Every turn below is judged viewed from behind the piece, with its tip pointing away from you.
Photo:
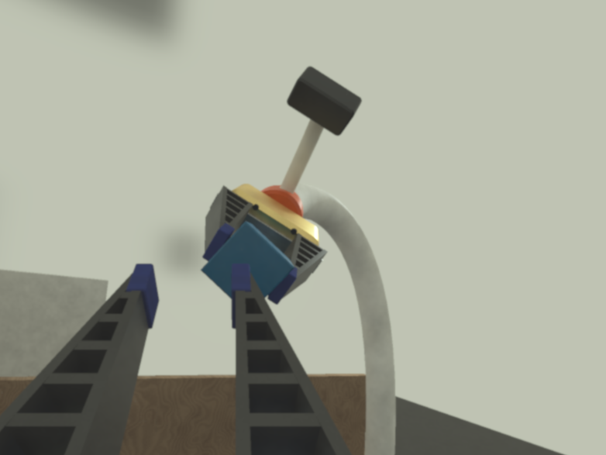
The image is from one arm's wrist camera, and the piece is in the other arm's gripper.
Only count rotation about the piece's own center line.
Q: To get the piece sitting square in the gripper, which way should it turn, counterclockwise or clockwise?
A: clockwise
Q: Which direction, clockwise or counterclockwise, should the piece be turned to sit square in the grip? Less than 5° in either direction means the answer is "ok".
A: clockwise
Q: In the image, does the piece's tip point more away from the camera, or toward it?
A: toward
